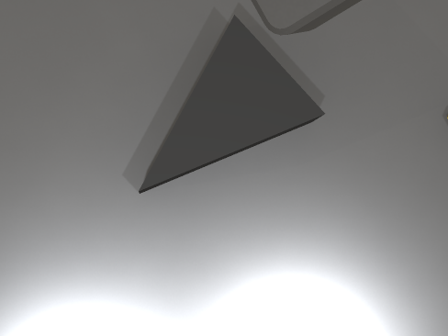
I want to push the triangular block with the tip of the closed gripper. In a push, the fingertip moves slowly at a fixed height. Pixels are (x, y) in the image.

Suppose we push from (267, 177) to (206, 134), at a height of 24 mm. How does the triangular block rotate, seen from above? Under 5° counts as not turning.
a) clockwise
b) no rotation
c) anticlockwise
a

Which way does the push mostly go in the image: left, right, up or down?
left
